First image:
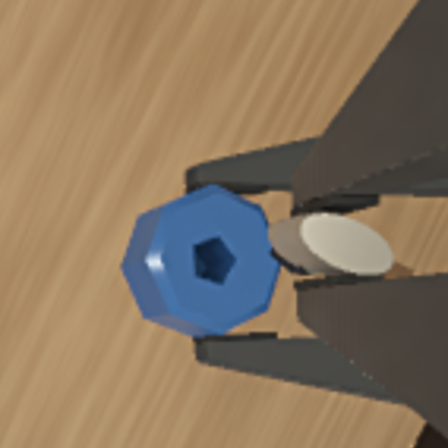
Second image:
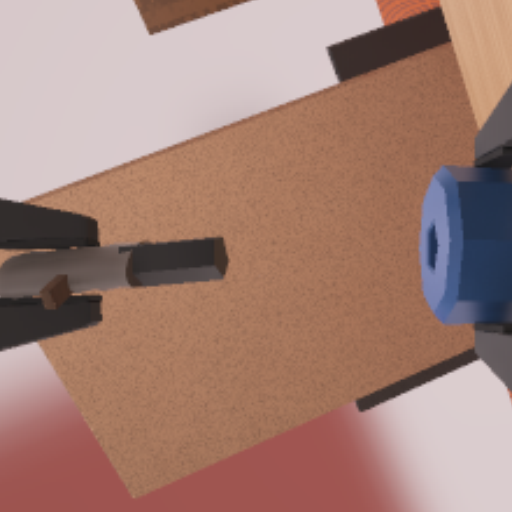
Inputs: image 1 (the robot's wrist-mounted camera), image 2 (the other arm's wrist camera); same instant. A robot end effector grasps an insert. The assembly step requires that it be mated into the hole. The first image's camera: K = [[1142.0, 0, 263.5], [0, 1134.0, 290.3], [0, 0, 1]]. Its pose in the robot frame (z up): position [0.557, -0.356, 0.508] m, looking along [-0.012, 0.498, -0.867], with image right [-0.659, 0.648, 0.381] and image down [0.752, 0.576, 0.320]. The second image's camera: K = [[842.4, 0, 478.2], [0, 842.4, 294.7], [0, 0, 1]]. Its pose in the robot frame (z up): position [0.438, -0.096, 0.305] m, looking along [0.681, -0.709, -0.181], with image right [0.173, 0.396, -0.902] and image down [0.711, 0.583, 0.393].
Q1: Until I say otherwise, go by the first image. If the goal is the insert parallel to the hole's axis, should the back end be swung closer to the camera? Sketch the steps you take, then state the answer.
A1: If it were straight, the insert would be seen about 30° from end-on
It's seen about 10° from end-on
Its back end leans 30 - 10 = 20° closer to the camera, so its tip points farther from the camera
=> No
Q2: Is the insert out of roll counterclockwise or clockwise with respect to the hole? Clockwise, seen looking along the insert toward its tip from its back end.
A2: Clockwise
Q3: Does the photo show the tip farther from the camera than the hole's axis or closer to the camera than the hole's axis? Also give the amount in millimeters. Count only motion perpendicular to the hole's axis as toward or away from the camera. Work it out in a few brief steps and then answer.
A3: The first image: tip at (294, 248), hole at (214, 260)
The second image: tip at (221, 256), hole at (431, 247)
Let g be the gap along the axis, d the offset away from the first image's camera, and s the offset downward in the first image
s ≈ 1.5 mm
In the first image it looks 15.2 mm out along the axis: 0.43 g + 0.9 d - 0.01 s = 15.2
In the second image it looks 44.5 mm out along the axis: 0.98 g - 0.21 d - 0.06 s = 44.5
Solving: g = 44.6 mm, d = -4.4 mm
=> Closer, 4.4 mm
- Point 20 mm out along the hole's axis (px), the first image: (254, 250)
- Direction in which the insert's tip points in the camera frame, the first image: [-0.15, -0.02, 0.99]
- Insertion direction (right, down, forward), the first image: [-0.46, 0.08, 0.88]
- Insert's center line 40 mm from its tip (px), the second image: (38, 273)
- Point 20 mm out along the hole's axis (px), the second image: (340, 245)
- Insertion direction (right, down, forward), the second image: [0.96, 0.00, 0.27]
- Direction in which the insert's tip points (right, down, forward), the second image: [0.99, -0.09, -0.06]
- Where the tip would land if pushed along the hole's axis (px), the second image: (427, 258)
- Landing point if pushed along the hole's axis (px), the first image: (198, 270)
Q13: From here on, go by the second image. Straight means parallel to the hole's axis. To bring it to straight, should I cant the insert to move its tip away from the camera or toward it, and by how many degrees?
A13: Tip away from the camera, 19°
